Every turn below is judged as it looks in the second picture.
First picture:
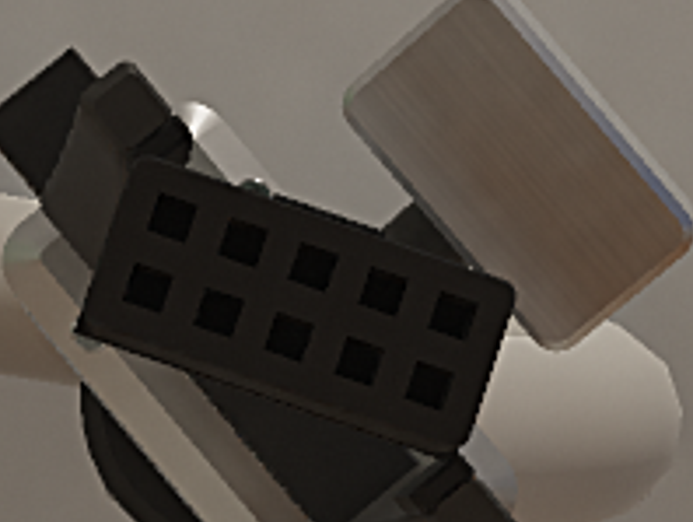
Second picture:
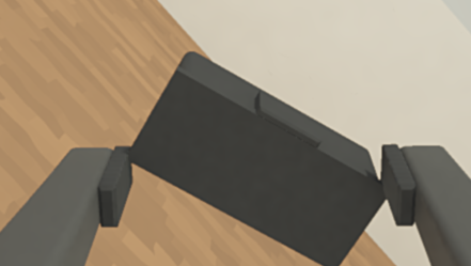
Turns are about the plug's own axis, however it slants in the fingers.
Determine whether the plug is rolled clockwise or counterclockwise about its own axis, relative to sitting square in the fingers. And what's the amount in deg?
Clockwise, 31.1°
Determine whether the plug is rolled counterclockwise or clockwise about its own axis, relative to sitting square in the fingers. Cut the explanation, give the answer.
Clockwise
